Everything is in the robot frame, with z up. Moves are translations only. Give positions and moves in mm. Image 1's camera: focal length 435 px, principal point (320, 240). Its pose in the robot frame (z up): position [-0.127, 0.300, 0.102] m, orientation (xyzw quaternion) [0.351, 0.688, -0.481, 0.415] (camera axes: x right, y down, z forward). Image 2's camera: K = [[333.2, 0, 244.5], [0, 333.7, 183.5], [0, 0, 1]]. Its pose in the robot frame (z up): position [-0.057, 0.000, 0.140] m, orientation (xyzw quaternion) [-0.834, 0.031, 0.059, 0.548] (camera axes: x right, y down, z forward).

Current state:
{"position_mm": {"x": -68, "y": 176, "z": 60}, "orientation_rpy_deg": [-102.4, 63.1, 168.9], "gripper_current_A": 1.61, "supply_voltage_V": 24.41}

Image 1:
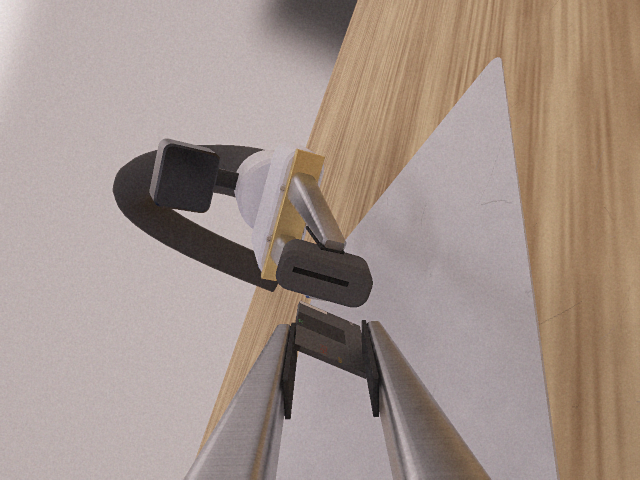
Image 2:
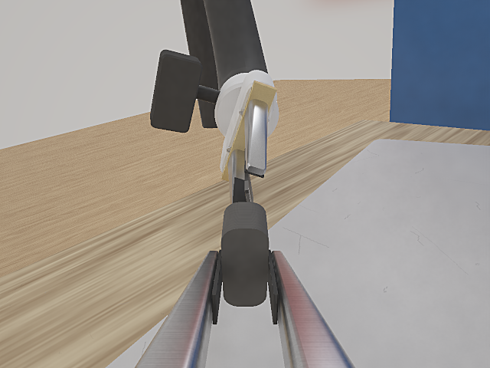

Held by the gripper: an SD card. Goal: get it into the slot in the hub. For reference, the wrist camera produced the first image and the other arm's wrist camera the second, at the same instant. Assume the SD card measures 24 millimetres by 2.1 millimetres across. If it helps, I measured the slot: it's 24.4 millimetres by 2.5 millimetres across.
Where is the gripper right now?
{"x": -68, "y": 176, "z": 60}
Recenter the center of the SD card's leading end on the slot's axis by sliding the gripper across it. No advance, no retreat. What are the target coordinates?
{"x": -71, "y": 176, "z": 65}
